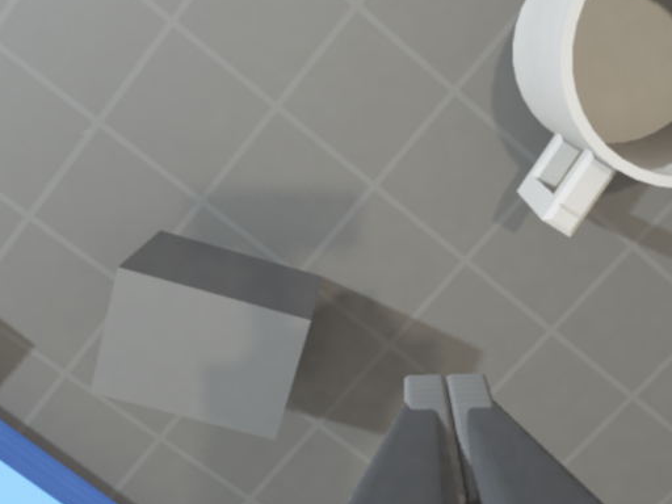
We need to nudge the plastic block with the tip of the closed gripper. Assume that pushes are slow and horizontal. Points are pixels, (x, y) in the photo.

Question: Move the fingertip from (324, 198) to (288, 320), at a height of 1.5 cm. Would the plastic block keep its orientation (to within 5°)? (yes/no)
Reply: no
